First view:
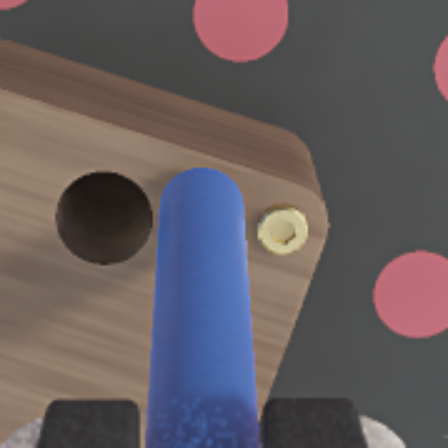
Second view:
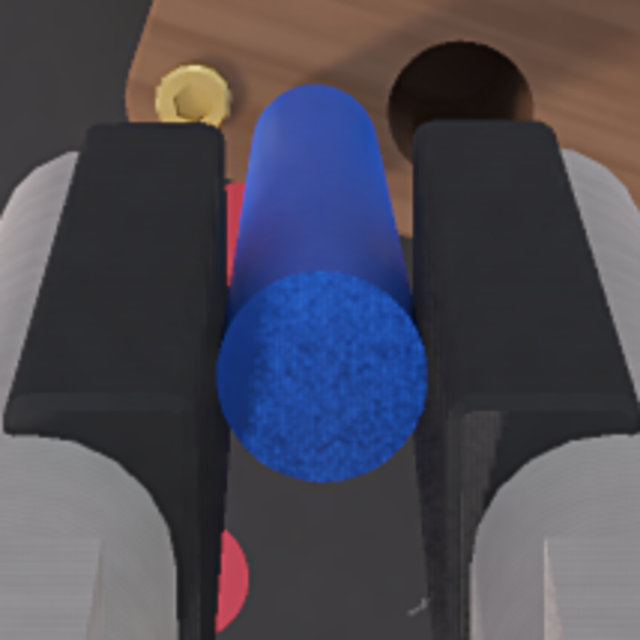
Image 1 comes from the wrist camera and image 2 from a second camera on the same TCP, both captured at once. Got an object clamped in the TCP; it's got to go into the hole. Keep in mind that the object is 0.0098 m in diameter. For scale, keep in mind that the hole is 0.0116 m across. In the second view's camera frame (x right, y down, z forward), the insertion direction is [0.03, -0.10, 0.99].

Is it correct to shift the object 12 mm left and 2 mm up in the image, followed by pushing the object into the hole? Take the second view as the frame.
Not yet. That move goes the wrong way. Swing the object's rear end 7° down in the image, pivoting on its tip. Shift the object 12 mm right and 2 mm up in the image. Then push it straight in.

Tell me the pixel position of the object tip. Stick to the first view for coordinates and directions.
x=201, y=206

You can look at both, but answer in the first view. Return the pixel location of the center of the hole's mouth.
x=104, y=218

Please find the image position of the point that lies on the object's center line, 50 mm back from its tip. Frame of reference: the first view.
x=202, y=432

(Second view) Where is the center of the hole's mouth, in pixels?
x=460, y=112

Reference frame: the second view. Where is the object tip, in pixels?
x=314, y=146

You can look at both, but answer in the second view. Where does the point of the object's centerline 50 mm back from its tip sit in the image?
x=318, y=270

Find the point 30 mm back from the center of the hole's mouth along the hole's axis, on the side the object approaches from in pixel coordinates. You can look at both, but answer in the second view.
x=489, y=222

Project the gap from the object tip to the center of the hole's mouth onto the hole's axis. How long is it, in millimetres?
2 mm

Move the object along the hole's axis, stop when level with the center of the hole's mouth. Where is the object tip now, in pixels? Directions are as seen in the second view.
x=314, y=138

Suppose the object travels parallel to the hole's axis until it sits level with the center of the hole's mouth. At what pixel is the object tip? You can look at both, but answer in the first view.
x=201, y=200
